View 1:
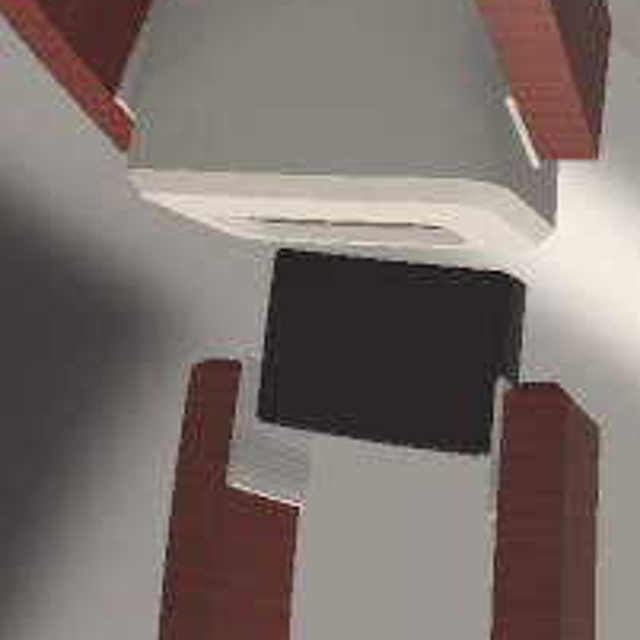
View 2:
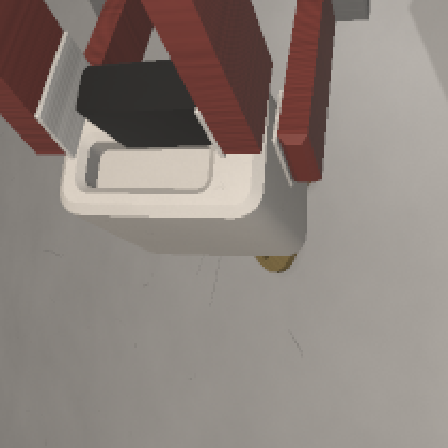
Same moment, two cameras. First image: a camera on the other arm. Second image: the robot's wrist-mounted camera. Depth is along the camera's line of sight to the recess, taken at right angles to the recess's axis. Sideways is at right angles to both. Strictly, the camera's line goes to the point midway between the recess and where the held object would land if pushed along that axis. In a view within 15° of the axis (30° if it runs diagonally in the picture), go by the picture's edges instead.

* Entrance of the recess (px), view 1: (336, 231)
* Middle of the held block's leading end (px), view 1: (399, 265)
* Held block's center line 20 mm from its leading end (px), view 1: (384, 418)
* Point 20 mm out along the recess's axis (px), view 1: (326, 372)
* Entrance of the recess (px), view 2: (142, 161)
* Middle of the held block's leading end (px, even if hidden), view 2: (186, 124)
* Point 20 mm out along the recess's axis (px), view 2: (105, 133)
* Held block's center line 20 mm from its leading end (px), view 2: (148, 90)
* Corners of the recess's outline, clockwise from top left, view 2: (86, 139), (208, 137), (204, 185), (80, 184)
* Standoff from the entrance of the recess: 6 mm
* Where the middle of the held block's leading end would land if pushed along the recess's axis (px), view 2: (194, 132)
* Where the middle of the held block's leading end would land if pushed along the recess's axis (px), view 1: (402, 224)
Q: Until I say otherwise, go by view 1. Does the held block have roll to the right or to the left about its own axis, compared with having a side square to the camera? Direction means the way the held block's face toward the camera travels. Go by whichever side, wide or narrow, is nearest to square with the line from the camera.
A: Left
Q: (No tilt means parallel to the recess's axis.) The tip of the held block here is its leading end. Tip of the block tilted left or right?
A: Right
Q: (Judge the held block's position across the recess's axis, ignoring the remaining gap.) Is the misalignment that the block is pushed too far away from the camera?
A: No
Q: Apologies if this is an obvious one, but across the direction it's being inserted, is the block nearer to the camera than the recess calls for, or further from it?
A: nearer
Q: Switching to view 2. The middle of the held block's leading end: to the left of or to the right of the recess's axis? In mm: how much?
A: Right, 13 mm
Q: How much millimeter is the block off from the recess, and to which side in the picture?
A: 13 mm to the right
